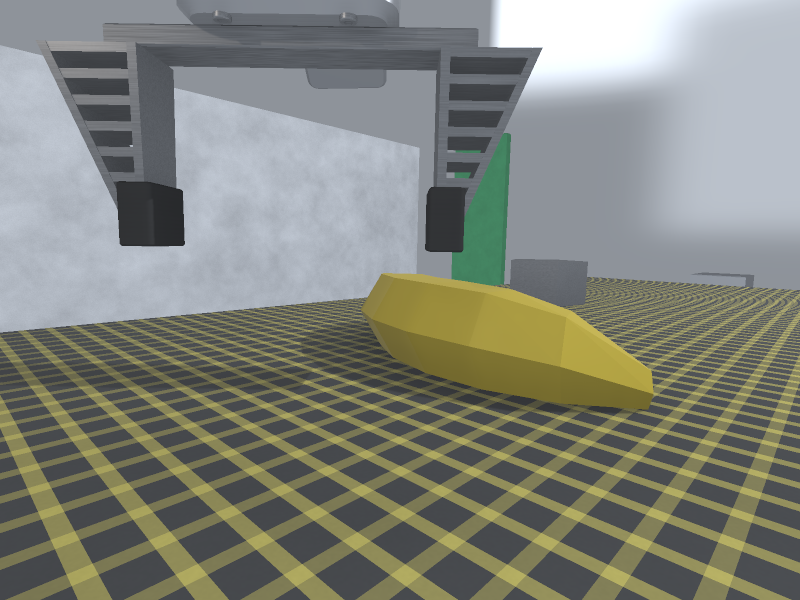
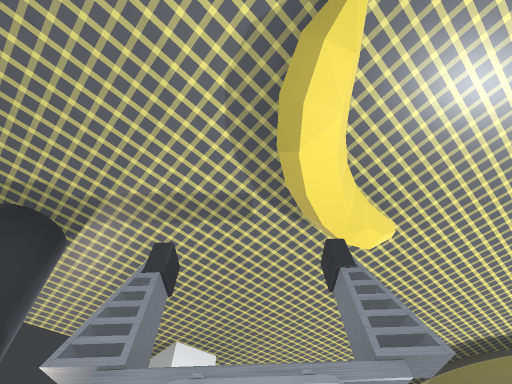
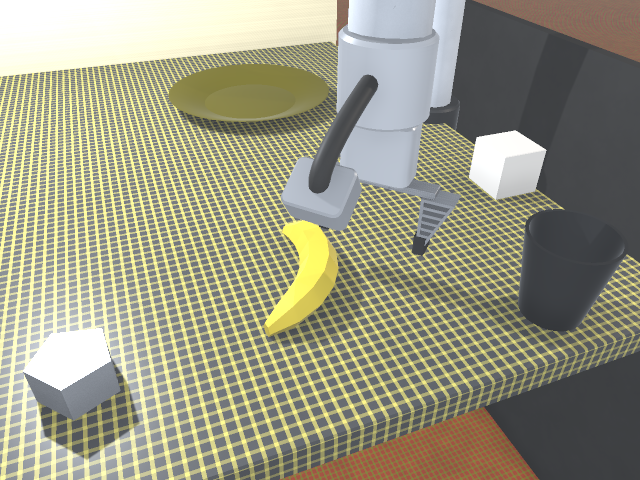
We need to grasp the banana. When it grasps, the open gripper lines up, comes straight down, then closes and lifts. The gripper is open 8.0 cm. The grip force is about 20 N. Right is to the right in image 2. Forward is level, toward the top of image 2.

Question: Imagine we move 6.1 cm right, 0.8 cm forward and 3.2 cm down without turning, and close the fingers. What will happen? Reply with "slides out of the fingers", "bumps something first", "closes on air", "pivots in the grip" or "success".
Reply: success

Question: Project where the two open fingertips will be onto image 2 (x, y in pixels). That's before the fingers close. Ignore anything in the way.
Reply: (282, 206) and (404, 203)

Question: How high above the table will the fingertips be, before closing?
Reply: 1.0 cm
